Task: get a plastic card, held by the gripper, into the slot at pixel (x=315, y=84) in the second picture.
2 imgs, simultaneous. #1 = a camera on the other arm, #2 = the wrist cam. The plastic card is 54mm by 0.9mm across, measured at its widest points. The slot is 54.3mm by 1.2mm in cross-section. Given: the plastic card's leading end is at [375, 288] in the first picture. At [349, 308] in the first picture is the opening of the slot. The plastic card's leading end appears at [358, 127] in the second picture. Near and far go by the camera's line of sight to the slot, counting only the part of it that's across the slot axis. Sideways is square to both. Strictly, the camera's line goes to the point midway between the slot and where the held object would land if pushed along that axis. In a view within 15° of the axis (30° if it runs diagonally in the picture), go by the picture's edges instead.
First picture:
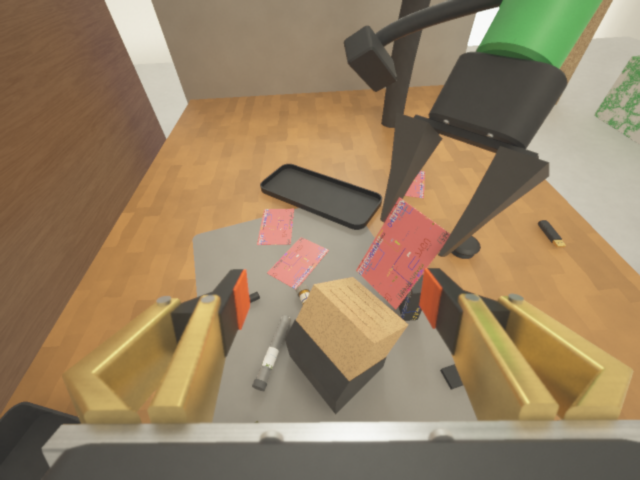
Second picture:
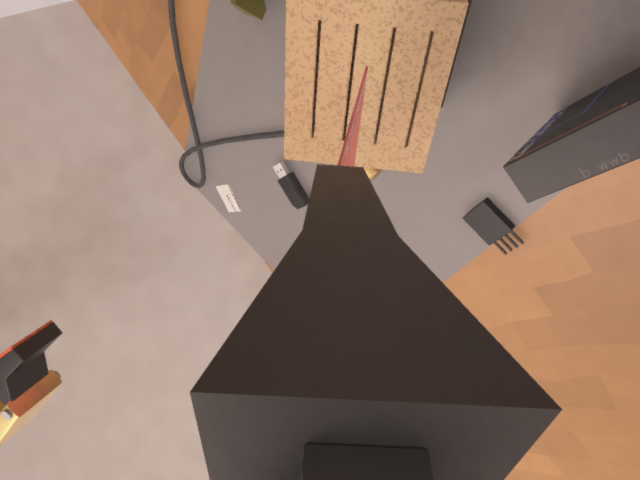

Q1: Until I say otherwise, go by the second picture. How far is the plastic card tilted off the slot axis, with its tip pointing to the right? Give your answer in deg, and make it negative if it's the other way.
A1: 7

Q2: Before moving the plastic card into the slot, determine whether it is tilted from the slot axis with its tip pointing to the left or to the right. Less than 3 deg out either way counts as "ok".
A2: Right

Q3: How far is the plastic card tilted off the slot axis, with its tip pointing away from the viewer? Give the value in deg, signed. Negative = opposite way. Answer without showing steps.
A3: -5

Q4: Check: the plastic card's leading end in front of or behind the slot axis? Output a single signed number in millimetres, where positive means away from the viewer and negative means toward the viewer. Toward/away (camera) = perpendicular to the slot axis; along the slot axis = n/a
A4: 4

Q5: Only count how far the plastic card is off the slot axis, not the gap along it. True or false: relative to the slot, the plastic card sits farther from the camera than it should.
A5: True
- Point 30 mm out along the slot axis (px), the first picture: [363, 283]
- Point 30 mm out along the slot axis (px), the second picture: [308, 121]
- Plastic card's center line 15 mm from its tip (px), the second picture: [352, 149]
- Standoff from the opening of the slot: 23 mm
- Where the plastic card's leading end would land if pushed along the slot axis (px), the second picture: [360, 98]
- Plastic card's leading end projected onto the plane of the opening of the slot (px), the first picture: [363, 307]
